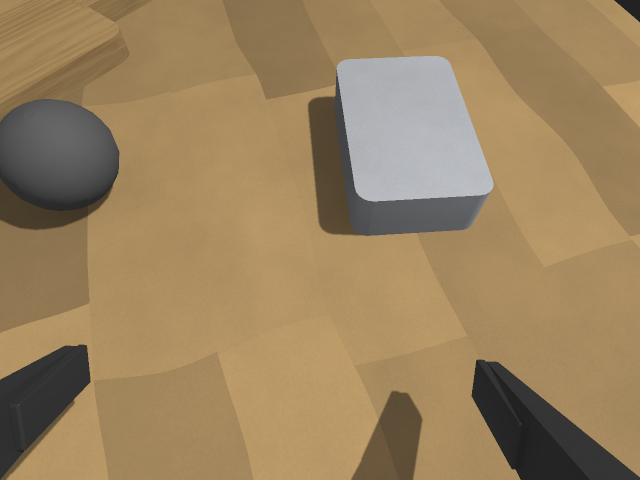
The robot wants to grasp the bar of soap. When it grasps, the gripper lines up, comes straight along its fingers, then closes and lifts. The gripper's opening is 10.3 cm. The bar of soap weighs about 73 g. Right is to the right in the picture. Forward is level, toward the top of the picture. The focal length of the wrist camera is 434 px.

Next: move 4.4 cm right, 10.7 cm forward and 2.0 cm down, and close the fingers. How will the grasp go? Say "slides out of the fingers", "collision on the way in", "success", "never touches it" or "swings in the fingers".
success

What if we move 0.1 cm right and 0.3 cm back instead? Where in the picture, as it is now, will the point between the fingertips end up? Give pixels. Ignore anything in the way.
(283, 383)

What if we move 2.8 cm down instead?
(286, 392)

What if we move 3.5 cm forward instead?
(286, 254)

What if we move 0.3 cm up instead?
(280, 366)

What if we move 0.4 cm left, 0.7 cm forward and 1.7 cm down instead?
(273, 359)

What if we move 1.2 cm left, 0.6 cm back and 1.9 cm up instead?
(220, 376)
